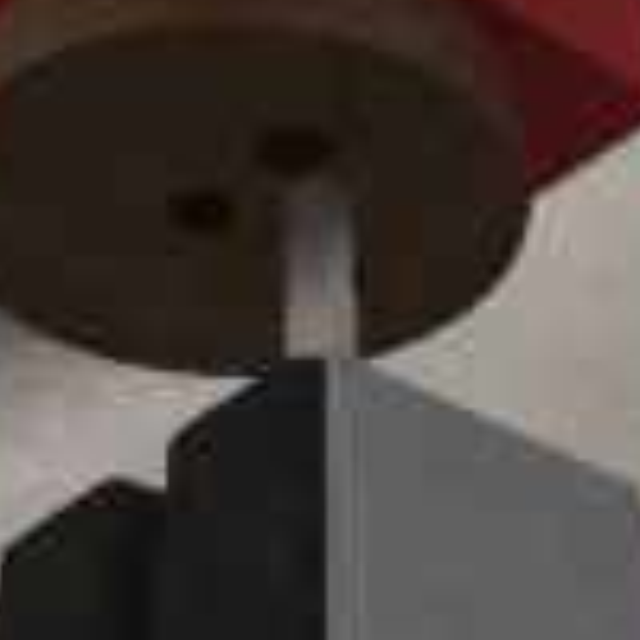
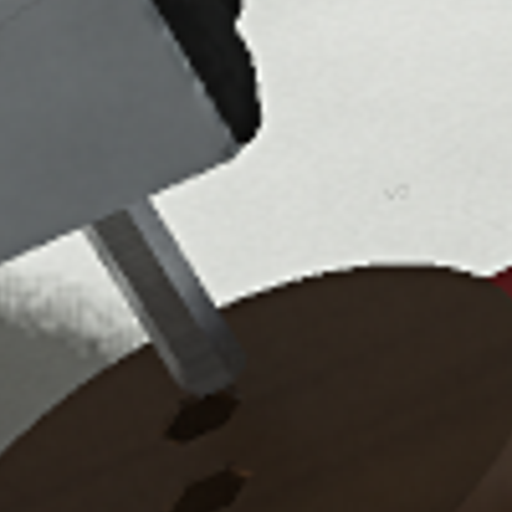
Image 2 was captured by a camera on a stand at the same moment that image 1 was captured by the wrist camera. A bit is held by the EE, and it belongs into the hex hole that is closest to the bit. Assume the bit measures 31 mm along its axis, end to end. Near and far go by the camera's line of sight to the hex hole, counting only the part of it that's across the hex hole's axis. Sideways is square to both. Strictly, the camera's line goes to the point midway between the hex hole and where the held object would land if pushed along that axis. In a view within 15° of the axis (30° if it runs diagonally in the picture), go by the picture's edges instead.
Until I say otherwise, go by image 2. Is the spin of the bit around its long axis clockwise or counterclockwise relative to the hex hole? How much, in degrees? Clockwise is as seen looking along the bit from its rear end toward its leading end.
Unclear from this view: probably between 8 degrees clockwise and 23 degrees counterclockwise. A closer look or another angle would help.
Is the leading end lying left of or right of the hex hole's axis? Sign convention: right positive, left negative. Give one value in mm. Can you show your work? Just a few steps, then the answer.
Leading end at (217, 377), hex hole at (200, 413)
Gap along the axis ≈ 1.5 mm
Pushed straight in, it lands at (231, 399)
Its miss has a component of 33.8 px right
Scale that way ≈ 18.92 px/mm
Offset = 33.8 / 18.92 = 1.8 mm
=> 1.8
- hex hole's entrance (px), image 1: (293, 154)
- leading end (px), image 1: (318, 191)
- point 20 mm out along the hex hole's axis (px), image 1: (287, 546)
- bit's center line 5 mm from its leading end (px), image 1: (318, 276)
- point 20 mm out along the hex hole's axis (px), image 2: (12, 116)
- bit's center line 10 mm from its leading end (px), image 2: (126, 231)
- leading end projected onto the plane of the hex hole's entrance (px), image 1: (318, 166)
